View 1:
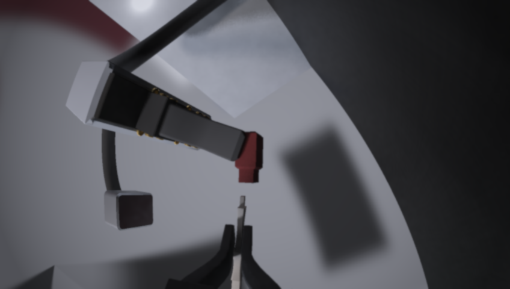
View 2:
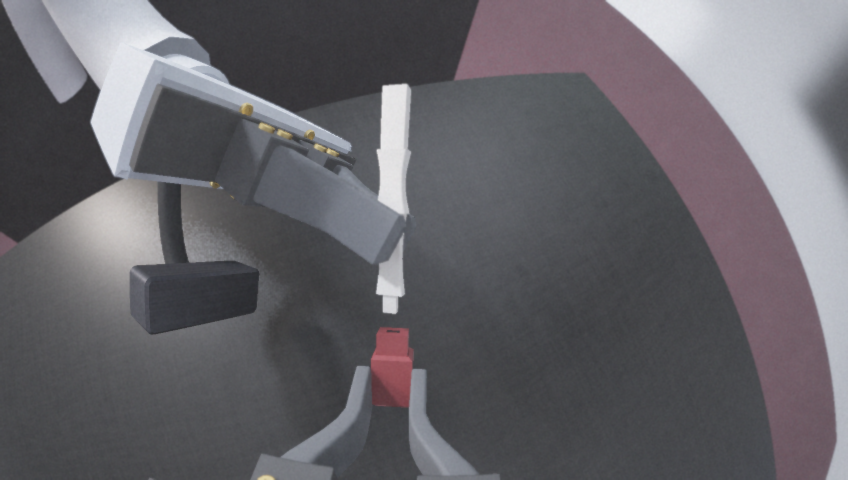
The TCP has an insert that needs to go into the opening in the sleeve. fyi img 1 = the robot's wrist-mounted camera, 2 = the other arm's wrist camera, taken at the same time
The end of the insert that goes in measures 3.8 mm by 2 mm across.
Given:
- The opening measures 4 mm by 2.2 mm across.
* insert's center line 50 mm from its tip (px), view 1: (236, 283)

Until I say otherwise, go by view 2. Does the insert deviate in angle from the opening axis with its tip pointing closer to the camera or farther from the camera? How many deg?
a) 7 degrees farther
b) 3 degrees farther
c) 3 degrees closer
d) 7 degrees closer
b

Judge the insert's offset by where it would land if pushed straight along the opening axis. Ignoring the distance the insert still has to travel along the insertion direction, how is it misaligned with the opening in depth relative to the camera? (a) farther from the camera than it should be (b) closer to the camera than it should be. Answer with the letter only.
b
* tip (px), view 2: (390, 312)
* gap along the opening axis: 6.7 mm
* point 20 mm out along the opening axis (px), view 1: (247, 222)

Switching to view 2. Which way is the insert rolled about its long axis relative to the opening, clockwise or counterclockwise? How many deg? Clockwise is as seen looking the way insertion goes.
Hard to tell from this view: probably between 26 degrees clockwise and 8 degrees counterclockwise. A closer look or another angle would help.
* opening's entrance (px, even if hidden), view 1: (248, 182)
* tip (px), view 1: (242, 196)
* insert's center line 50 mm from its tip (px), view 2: (394, 135)
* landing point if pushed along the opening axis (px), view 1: (243, 182)
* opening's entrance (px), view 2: (393, 331)

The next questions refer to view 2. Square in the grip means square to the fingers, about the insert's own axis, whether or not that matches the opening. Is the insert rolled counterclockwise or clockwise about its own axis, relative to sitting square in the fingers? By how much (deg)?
Unclear from this view: probably between 10 degrees clockwise and 24 degrees counterclockwise. A closer look or another angle would help.
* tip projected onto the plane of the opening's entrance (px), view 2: (390, 334)
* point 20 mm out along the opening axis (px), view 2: (394, 265)
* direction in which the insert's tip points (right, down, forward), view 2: [-0.03, 1.00, 0.09]

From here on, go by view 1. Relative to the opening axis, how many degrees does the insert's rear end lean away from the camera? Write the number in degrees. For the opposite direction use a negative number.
+1
